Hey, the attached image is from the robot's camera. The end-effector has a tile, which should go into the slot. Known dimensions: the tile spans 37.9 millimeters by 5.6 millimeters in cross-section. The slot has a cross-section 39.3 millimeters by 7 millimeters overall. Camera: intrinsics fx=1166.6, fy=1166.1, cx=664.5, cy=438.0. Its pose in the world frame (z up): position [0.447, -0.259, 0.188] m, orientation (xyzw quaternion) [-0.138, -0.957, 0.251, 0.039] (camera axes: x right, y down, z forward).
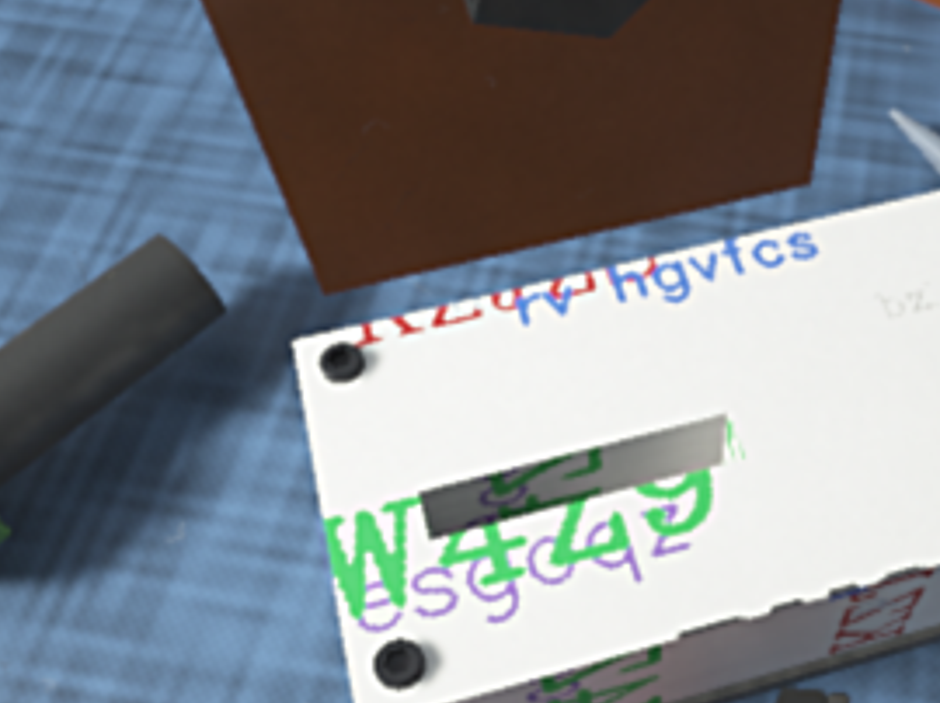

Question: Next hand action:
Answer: Shift the tile 1.2 mm to the left and 6.8 mm away from the viewer. Then push it straight in.
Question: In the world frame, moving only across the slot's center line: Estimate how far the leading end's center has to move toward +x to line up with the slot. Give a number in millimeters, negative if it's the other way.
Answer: +0.1
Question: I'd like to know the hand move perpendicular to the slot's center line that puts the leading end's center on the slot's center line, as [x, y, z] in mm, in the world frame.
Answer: [0.1, -6.9, 0.0]
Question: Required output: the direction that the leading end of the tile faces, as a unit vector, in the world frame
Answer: [0.00, 0.00, -1.00]
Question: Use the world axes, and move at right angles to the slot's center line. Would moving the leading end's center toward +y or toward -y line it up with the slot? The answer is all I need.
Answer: -y
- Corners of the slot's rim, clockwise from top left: [417, 491], [728, 411], [746, 459], [428, 542]
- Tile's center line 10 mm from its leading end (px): [556, 117]
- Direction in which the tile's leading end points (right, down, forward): [0.00, 0.49, 0.87]
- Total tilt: 0°
